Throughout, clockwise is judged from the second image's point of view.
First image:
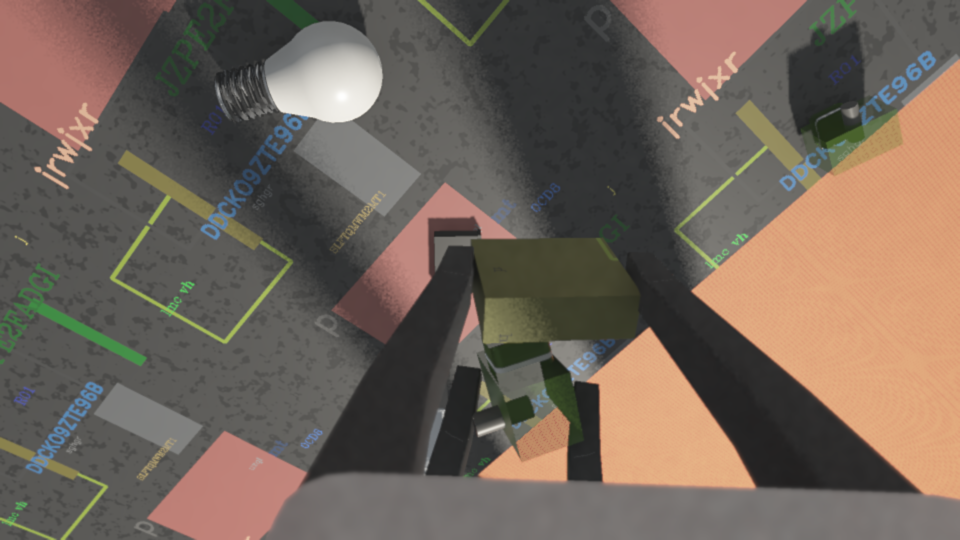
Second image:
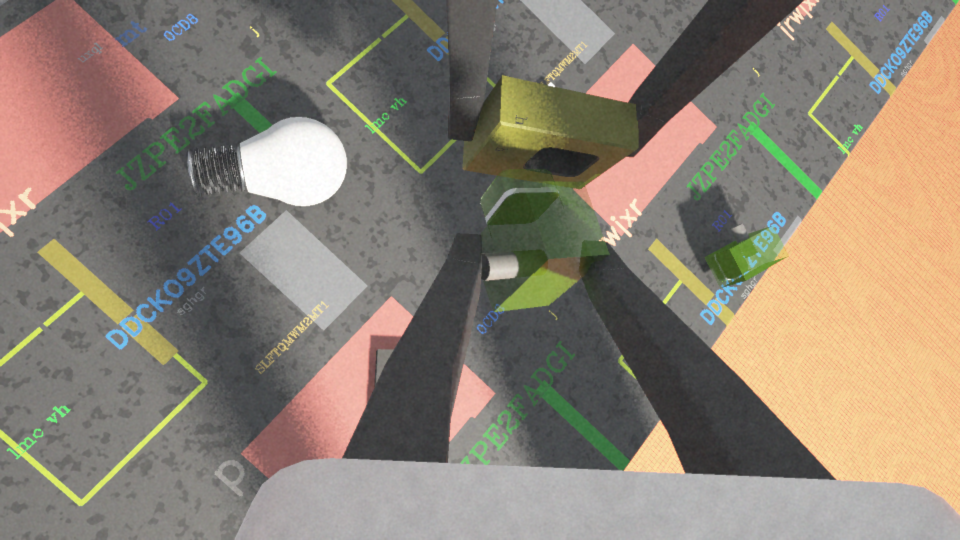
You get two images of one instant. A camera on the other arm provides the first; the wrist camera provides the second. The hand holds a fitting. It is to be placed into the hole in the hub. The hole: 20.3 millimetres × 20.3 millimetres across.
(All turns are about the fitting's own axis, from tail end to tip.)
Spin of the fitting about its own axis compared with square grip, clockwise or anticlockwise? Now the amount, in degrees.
22° clockwise

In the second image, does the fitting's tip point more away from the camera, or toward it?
away
